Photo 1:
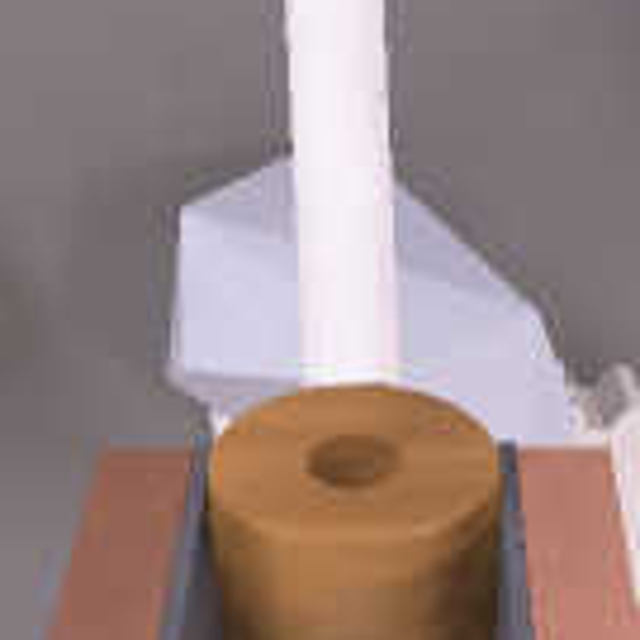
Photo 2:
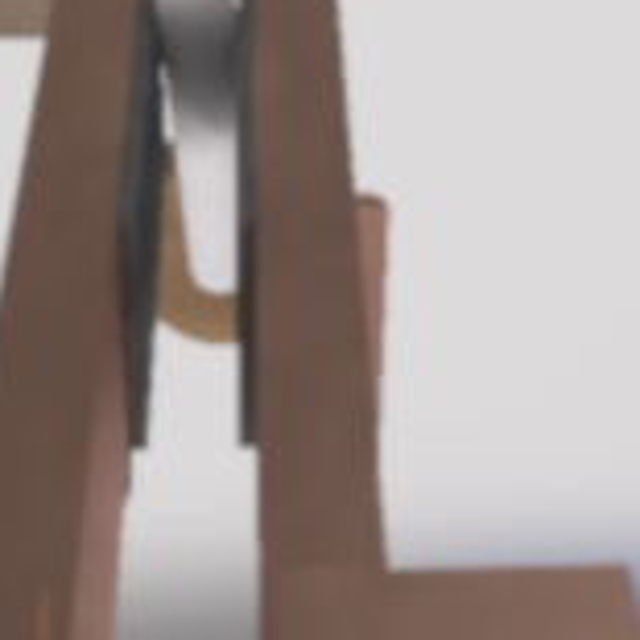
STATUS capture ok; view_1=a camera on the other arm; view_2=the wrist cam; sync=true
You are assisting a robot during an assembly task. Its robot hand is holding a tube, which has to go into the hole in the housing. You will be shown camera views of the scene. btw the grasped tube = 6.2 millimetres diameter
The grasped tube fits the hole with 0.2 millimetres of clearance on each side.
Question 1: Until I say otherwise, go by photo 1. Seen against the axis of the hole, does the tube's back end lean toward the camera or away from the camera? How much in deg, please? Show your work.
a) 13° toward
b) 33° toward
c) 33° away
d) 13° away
If it were straight, the tube would be seen about 59° from end-on
It's seen about 92° from end-on
Its back end leans 92 - 59 = 33° away from the camera, so its tip points toward the camera
Final answer: c
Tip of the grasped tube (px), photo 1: (352, 384)
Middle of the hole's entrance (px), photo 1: (354, 460)
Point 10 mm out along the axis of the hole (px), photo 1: (350, 327)
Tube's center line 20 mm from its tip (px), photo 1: (337, 66)
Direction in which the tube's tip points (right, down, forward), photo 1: [0.04, 1.00, 0.08]
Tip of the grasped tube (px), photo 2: (221, 264)
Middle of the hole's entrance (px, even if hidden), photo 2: (222, 254)
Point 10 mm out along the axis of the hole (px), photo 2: (220, 270)
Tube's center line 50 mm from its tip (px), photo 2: (196, 1)
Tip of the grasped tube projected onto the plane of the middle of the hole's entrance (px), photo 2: (222, 255)
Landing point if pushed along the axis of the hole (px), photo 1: (354, 461)
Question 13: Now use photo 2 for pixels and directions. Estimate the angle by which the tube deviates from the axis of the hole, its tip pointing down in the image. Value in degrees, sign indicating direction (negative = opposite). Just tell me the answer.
34
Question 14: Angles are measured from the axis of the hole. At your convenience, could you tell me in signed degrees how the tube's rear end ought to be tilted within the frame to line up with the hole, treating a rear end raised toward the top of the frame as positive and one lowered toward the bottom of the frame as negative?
-34°
